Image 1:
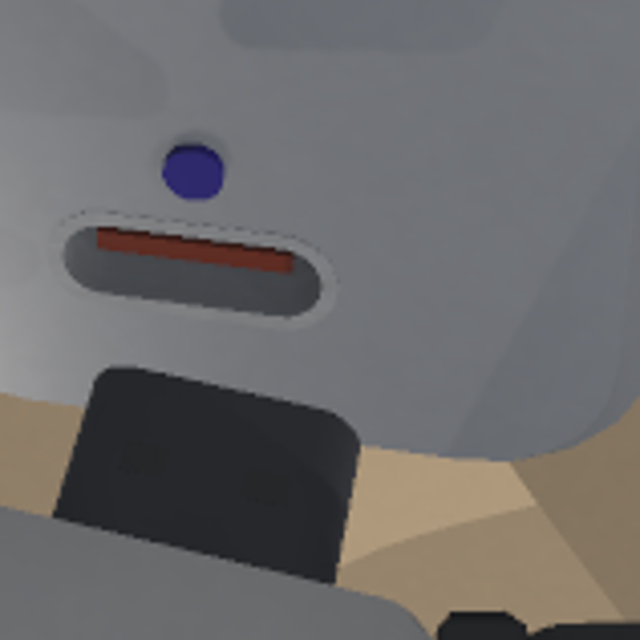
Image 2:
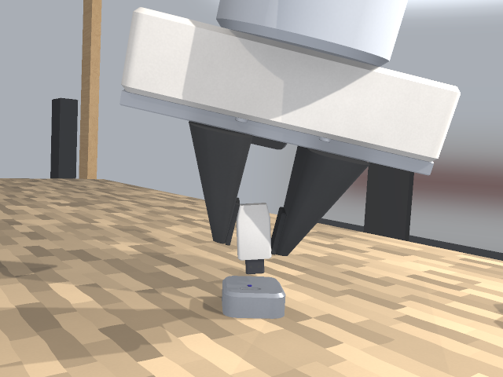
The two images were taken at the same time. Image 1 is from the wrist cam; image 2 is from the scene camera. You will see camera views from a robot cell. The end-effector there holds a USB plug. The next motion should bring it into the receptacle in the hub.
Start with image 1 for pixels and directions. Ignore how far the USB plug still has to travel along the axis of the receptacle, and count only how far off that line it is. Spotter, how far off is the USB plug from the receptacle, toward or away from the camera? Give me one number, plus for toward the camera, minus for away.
+1.3 mm

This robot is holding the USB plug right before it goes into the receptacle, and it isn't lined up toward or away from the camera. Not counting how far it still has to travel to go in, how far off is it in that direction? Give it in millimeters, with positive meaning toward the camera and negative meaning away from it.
+1.3 mm

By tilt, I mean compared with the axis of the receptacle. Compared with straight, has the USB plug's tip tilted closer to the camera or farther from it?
Closer to the camera.

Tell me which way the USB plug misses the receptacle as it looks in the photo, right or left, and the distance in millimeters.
Right, 1.8 millimeters

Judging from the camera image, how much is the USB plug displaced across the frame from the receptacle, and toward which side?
1.8 mm toward the right

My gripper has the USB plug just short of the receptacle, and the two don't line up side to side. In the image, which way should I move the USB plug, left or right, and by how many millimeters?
Left, 1.8 mm

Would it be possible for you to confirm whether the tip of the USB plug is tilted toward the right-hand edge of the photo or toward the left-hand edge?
It is tilted toward the right-hand edge.

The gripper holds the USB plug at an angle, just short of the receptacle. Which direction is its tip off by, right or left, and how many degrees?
Right, 5 degrees

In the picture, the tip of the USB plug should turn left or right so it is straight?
left
